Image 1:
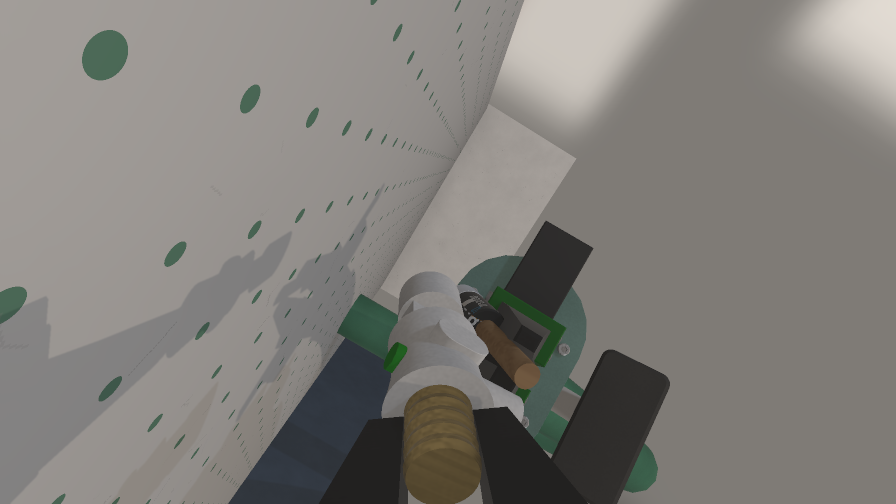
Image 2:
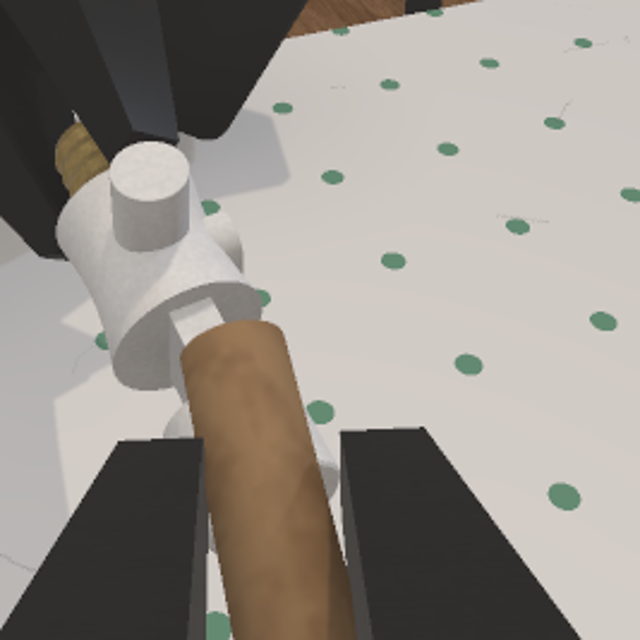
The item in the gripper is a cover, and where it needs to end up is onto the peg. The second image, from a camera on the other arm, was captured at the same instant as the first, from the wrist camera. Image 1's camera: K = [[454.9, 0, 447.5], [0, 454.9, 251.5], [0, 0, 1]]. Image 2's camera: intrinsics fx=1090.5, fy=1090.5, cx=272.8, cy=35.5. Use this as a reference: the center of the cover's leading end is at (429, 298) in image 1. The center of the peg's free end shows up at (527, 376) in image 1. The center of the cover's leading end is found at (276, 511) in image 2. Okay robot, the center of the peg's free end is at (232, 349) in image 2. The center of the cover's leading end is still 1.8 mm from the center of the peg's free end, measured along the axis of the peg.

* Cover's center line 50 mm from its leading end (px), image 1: (442, 460)
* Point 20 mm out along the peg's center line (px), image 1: (563, 416)
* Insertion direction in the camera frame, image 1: [-0.25, -0.20, 0.95]
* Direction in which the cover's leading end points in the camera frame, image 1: [-0.07, -0.35, 0.93]
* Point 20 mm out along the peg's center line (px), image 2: (184, 135)
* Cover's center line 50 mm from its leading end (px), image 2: (100, 158)
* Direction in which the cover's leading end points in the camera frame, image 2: [0.44, 0.61, -0.66]
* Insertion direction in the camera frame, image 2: [0.23, 0.70, -0.68]
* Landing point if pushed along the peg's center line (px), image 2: (280, 529)
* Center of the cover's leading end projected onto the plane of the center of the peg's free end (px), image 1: (427, 296)
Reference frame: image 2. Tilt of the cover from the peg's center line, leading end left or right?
Right
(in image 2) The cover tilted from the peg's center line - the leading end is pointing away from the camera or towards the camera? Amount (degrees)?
Towards, 2°
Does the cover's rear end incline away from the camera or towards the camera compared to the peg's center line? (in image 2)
Away
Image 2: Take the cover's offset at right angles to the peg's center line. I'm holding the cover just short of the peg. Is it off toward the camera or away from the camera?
It's off away from the camera.
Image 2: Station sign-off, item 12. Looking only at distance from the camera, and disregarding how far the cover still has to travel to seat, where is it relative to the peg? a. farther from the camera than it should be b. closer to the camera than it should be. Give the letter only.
a
